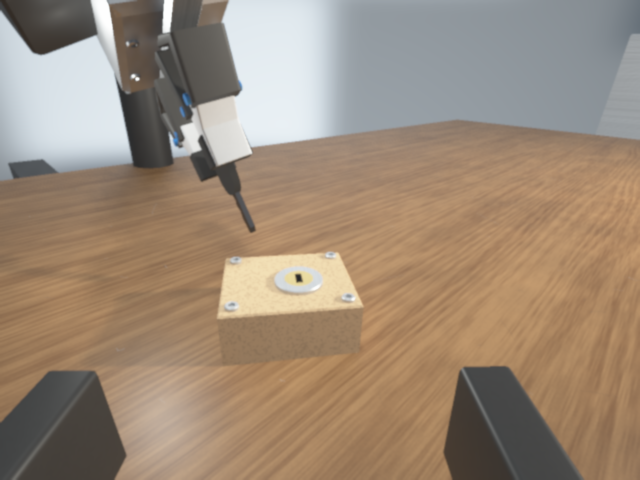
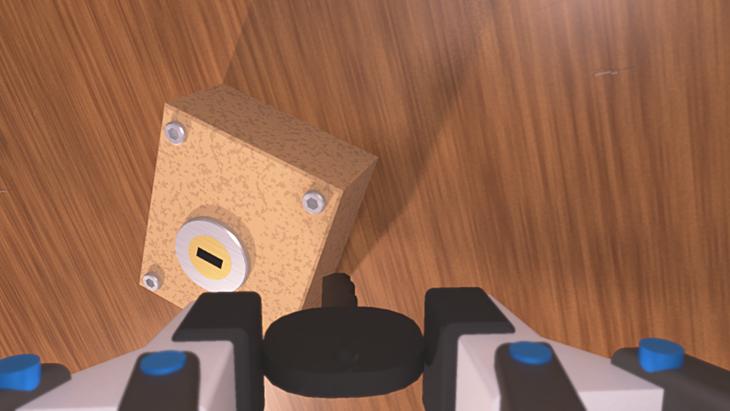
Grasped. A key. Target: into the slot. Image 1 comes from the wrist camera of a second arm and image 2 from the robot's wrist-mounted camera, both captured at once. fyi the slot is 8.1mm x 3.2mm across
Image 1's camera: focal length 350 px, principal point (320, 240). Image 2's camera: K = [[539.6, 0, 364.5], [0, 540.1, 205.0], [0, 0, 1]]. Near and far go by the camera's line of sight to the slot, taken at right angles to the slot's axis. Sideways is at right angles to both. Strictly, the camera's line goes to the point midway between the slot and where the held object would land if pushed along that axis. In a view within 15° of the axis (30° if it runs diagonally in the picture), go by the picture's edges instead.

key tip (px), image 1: (253, 232)
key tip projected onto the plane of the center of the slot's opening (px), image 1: (253, 245)
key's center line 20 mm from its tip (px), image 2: (341, 311)
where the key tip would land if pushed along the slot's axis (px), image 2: (352, 261)
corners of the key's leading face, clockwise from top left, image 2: (334, 272), (344, 272), (344, 284), (334, 284)
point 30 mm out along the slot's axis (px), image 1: (299, 218)
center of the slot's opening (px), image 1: (298, 278)
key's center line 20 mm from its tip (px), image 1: (237, 197)
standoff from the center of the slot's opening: 0.83 cm
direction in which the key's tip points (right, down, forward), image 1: [0.38, 0.91, 0.18]
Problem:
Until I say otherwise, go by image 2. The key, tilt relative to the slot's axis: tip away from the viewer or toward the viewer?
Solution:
away
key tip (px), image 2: (339, 278)
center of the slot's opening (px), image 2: (209, 257)
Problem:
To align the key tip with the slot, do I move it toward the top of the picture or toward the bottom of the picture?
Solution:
up
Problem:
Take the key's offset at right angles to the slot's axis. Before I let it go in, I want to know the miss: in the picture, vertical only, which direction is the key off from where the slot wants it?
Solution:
Down
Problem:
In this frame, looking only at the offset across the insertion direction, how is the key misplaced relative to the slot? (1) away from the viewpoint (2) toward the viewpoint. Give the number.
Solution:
2
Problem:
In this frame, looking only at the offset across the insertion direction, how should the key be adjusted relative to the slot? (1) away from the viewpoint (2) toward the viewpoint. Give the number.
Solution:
1
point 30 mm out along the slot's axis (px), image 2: (130, 321)
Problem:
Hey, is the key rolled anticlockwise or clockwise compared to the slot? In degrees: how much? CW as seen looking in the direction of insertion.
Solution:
21° anticlockwise
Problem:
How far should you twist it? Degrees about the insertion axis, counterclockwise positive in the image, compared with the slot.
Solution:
-21
